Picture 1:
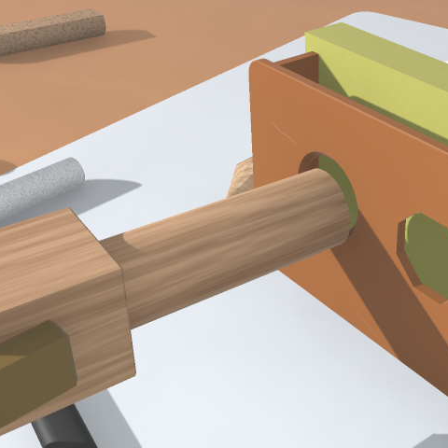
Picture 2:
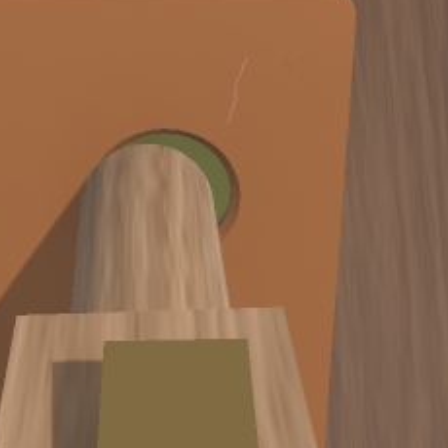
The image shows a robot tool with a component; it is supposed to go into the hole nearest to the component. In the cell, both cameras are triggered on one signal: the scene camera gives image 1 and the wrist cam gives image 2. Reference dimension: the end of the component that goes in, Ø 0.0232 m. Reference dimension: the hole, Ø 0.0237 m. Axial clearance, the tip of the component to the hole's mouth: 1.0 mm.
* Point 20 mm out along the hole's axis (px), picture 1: (271,220)
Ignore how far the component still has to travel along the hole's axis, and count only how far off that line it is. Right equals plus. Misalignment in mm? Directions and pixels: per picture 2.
-3 mm
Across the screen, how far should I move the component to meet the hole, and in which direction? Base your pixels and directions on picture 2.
3 mm to the right
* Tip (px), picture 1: (325,206)
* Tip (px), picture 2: (147,206)
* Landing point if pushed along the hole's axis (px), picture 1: (328,205)
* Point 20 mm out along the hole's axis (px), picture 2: (166,255)
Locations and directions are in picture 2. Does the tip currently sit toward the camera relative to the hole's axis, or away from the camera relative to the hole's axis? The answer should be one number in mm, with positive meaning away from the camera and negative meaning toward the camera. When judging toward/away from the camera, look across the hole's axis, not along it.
+1
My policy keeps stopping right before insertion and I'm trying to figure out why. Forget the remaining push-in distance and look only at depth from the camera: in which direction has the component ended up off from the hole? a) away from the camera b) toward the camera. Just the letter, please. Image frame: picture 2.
a
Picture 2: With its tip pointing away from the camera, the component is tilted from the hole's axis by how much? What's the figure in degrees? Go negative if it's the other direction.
+4
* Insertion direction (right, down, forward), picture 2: [-0.04, -0.56, 0.83]
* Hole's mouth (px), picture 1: (326,195)
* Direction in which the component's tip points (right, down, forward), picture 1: [0.78, -0.27, 0.56]
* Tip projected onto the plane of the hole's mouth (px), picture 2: (147,203)
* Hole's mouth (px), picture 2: (164,199)
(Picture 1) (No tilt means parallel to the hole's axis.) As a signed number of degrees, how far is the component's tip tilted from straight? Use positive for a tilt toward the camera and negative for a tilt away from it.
+3°
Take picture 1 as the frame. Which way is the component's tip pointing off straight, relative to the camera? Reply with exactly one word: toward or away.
toward
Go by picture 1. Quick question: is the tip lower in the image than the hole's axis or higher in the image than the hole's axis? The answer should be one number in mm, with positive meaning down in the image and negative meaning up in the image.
+3
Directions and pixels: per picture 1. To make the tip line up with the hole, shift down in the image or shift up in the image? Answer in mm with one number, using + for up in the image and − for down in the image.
+3
